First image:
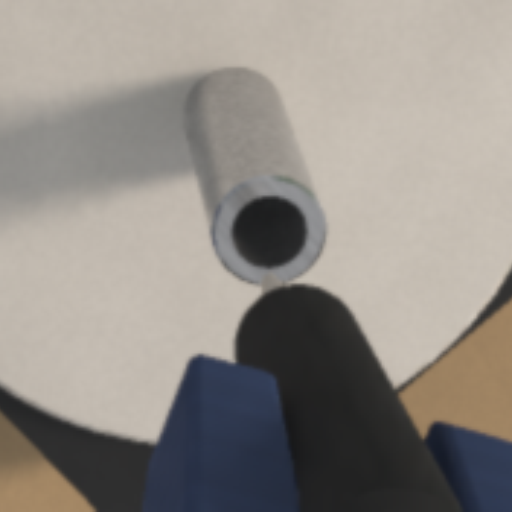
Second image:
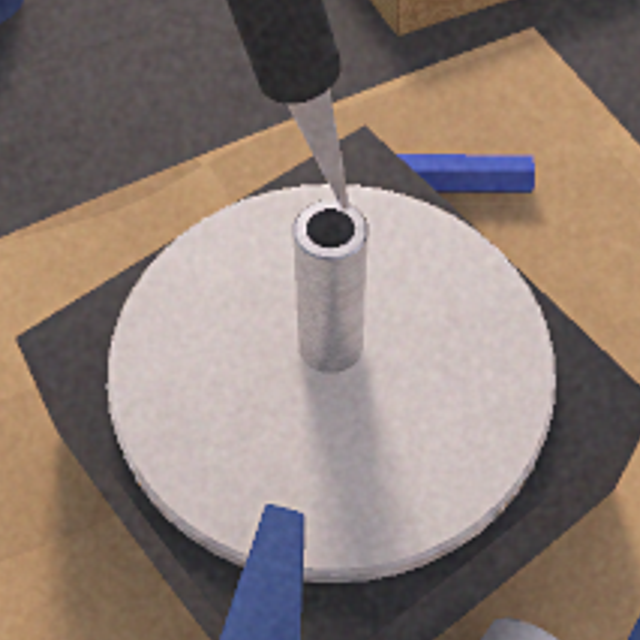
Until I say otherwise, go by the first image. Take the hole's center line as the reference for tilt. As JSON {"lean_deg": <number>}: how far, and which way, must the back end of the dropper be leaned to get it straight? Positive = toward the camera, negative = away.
{"lean_deg": -12.0}
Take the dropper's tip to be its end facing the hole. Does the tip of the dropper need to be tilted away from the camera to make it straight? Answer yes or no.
no
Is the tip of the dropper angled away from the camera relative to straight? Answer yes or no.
yes
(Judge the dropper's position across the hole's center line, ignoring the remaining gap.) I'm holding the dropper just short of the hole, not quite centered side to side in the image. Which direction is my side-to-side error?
Leftward.
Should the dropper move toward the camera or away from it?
toward
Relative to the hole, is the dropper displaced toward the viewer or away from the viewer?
Away from the viewer
